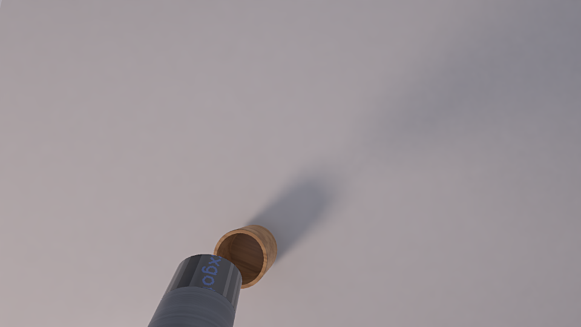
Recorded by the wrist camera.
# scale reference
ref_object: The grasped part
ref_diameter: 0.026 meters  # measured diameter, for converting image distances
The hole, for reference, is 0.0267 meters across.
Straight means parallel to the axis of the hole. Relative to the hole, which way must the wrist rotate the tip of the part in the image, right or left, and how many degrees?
Right, 7 degrees

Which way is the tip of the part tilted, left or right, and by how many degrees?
Left, 7 degrees

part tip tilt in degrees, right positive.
-7

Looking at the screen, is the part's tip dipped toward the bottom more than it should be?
No
